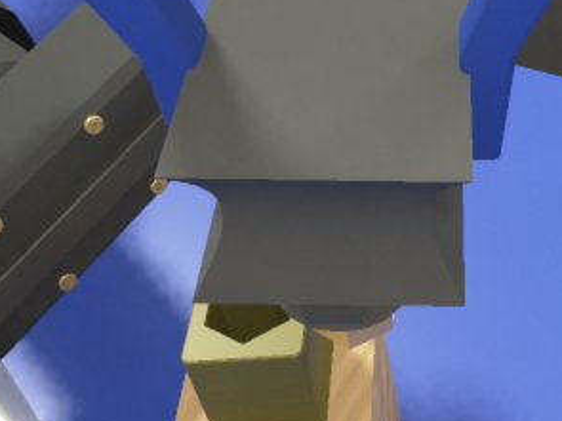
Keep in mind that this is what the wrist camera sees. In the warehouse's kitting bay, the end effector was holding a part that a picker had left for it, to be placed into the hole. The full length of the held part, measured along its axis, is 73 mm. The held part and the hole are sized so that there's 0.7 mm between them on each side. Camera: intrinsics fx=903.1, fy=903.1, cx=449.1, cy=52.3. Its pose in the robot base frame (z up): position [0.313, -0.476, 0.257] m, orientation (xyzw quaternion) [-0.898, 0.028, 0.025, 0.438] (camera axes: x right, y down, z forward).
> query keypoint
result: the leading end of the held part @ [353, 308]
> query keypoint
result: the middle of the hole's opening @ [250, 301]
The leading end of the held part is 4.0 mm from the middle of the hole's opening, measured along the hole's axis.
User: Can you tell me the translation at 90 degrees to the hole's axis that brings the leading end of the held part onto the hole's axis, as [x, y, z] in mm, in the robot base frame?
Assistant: [-24.0, 6.7, 0.0]
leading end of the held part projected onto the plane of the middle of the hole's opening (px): [355, 320]
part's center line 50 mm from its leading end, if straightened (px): [315, 139]
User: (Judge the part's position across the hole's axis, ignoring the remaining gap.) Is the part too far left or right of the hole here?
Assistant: right
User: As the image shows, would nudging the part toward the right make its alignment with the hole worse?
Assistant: Yes
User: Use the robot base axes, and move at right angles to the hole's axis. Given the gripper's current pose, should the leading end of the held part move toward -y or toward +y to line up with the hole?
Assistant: +y
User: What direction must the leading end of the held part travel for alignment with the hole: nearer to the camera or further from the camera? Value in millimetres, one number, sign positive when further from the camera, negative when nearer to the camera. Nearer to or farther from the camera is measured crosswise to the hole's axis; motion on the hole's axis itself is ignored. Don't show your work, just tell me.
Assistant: 14
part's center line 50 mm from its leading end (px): [339, 154]
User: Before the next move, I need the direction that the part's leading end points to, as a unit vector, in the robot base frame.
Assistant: [-0.09, 0.08, -0.99]
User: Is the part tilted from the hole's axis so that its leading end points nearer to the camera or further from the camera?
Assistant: further
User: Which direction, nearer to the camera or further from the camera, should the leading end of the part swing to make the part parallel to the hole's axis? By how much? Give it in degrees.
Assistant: nearer, 6°
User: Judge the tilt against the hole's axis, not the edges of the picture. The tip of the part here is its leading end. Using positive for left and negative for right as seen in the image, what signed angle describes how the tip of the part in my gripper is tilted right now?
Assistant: 4°
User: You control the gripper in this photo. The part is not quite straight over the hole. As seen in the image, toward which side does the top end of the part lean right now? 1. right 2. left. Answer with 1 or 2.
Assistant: 1
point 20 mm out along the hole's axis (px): [231, 243]
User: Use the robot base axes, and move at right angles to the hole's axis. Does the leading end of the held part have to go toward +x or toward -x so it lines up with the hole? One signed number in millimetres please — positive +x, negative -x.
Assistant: -24
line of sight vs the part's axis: 32°
